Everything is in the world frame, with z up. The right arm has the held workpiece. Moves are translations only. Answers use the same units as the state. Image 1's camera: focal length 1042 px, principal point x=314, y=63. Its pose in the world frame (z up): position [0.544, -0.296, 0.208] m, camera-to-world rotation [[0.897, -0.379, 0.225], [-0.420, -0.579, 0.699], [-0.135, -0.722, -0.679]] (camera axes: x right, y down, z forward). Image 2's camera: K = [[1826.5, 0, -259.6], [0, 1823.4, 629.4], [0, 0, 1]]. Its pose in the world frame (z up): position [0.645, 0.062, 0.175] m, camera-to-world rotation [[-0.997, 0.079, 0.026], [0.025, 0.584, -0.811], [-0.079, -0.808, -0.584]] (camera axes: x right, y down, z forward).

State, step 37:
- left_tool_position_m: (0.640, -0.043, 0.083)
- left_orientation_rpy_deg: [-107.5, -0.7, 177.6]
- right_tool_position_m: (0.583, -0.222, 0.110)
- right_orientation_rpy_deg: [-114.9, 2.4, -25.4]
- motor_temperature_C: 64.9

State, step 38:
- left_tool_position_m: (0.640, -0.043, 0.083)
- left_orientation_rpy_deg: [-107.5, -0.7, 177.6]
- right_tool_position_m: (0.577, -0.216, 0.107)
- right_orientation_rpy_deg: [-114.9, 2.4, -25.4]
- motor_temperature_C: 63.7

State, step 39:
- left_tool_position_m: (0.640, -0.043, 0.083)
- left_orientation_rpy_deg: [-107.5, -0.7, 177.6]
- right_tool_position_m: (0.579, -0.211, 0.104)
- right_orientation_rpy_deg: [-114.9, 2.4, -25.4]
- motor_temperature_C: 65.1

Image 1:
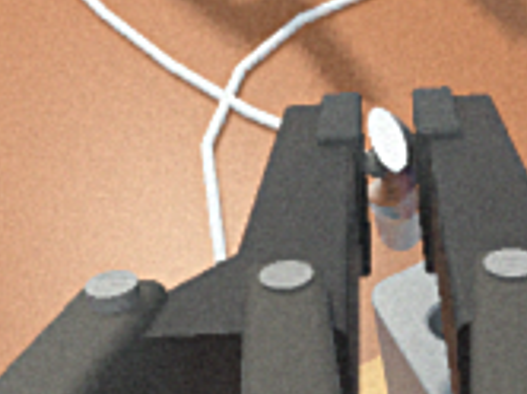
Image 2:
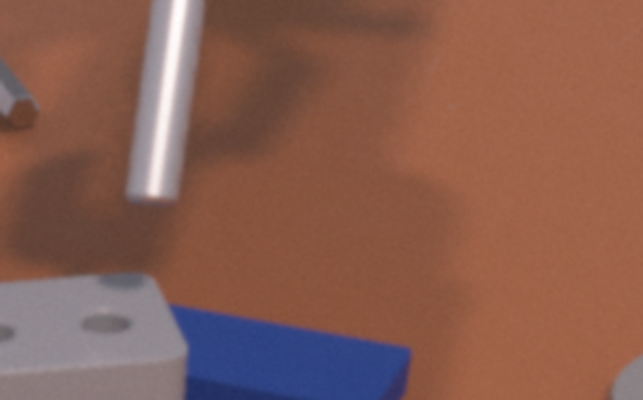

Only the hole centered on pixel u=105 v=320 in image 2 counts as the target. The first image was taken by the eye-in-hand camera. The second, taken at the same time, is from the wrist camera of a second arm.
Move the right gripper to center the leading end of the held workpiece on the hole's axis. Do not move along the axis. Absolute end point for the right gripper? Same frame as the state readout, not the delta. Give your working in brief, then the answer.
Now at (0.579, -0.211, 0.104)
Move by (0.005, -0.007, 0.000)
x: 0.579 + 0.005 = 0.584
y: -0.211 - 0.007 = -0.218
z: 0.104 + 0.000 = 0.104
=> (0.584, -0.218, 0.104)
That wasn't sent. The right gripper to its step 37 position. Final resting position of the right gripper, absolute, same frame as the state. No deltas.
(0.583, -0.222, 0.110)
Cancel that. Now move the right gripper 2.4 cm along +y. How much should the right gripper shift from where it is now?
(0.000, 0.024, 0.000)
